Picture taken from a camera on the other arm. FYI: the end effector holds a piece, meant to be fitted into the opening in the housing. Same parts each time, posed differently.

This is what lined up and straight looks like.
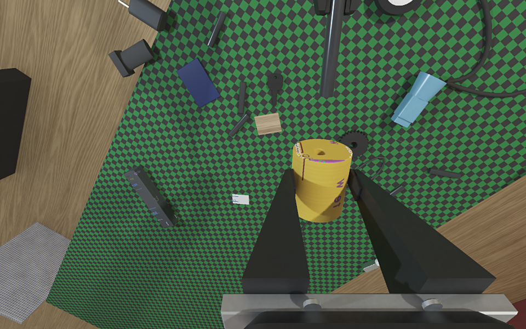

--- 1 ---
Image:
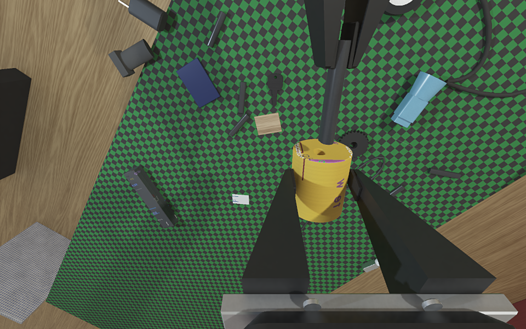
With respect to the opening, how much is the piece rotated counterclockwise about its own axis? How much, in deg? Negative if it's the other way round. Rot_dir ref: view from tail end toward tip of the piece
16
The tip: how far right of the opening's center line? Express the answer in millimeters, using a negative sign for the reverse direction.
2.3
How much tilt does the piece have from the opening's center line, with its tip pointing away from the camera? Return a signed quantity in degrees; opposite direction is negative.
0
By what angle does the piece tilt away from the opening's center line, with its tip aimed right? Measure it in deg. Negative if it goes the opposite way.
-2
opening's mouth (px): (319, 151)
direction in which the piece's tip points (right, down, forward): [-0.03, 0.89, 0.46]

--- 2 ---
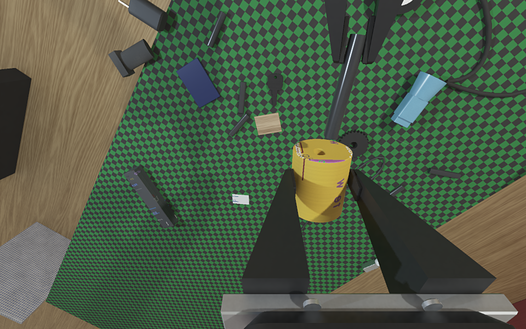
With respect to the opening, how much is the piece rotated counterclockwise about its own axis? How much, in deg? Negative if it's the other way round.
-2
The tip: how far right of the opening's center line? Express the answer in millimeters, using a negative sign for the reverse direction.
4.2
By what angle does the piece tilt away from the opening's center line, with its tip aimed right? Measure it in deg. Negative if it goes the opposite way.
-8
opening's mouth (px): (319, 151)
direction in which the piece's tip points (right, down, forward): [-0.14, 0.88, 0.45]

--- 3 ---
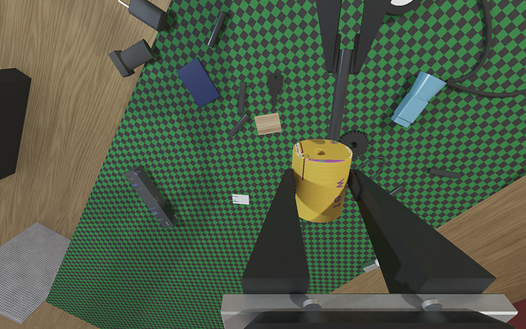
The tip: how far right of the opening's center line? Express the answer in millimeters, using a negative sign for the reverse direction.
6.3
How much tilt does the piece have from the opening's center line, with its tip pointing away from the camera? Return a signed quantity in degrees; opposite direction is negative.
0
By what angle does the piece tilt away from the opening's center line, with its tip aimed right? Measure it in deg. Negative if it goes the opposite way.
0
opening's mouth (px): (319, 151)
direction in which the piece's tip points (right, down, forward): [-0.01, 0.89, 0.45]

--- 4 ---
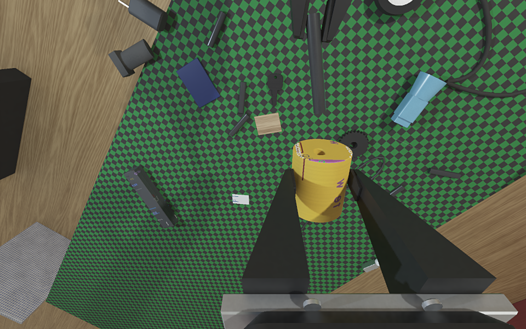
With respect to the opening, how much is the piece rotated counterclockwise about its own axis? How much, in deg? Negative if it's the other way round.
-17
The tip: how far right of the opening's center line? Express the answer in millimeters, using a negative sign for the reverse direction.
-2.1
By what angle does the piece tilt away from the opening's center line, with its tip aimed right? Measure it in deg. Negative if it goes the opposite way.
10
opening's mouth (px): (319, 151)
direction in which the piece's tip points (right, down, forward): [0.17, 0.89, 0.43]
